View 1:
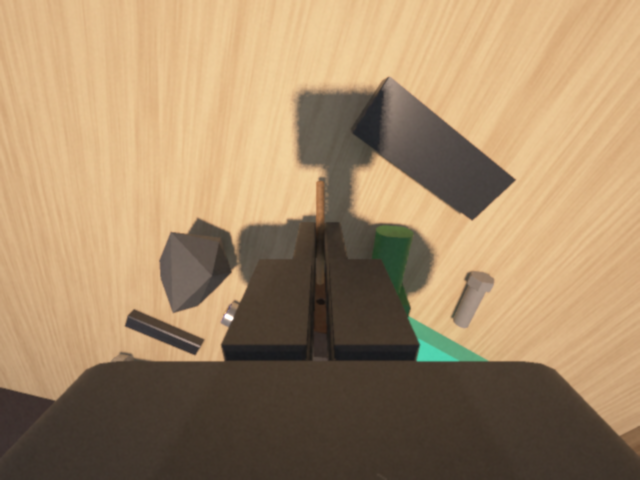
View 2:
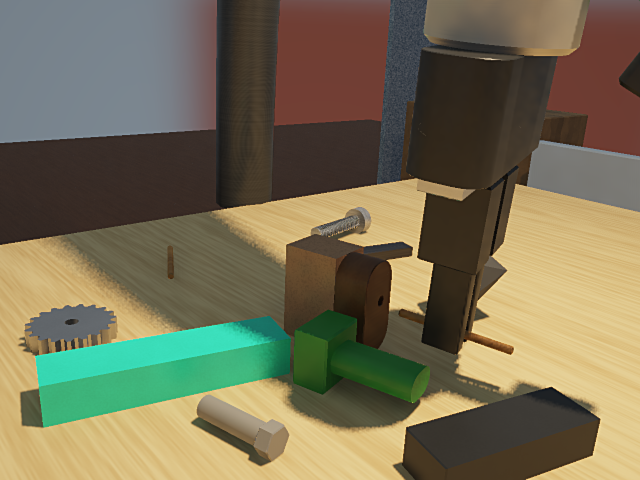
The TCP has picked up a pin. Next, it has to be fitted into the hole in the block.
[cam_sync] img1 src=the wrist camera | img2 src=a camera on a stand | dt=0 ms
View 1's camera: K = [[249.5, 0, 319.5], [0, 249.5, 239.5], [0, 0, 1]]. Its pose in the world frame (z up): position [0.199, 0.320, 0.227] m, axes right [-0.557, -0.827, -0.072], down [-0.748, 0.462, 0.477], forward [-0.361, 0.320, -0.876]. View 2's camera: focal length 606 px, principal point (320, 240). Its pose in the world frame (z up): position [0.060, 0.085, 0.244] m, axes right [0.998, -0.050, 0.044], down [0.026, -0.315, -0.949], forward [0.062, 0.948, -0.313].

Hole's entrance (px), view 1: (321, 301)
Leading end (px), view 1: (320, 283)
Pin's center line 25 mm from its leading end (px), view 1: (320, 246)
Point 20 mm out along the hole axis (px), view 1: (324, 275)
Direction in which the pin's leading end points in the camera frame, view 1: [0.00, 0.91, 0.42]
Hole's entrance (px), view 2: (380, 301)
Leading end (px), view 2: (399, 312)
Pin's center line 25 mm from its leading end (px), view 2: (443, 327)
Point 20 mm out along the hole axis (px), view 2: (413, 311)
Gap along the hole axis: 11 mm
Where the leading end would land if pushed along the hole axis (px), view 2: (382, 306)
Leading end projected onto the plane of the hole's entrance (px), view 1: (318, 297)

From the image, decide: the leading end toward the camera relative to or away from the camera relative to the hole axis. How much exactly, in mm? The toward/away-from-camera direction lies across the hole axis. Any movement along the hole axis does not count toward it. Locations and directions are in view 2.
3 mm away

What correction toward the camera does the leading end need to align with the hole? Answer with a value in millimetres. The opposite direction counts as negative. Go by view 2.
3

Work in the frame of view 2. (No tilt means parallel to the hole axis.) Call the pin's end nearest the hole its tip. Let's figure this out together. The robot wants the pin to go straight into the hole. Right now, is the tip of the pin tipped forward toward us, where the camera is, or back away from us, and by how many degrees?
Forward toward us, 6.4 degrees.

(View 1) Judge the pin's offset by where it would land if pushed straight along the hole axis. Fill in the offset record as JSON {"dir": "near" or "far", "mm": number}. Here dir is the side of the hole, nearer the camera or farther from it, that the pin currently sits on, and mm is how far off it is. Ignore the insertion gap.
{"dir": "far", "mm": 4}

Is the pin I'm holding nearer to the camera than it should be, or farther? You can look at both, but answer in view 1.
It's farther than it should be.
